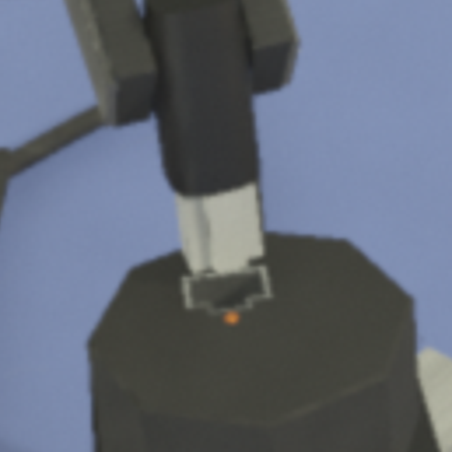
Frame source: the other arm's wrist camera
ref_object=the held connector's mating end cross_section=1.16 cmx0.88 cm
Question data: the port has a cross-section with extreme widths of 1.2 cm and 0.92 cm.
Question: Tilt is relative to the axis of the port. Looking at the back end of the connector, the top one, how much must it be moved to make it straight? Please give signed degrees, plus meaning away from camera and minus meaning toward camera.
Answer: -2.6°

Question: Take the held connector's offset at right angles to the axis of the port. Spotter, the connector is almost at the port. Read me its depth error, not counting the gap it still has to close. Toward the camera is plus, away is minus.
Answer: -2 mm

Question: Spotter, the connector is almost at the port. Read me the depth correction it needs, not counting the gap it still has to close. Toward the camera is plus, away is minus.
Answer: +2 mm

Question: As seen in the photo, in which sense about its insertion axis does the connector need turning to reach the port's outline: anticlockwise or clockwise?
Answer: clockwise

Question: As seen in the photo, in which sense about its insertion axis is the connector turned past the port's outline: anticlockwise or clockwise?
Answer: anticlockwise

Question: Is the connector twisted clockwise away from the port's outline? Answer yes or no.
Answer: No
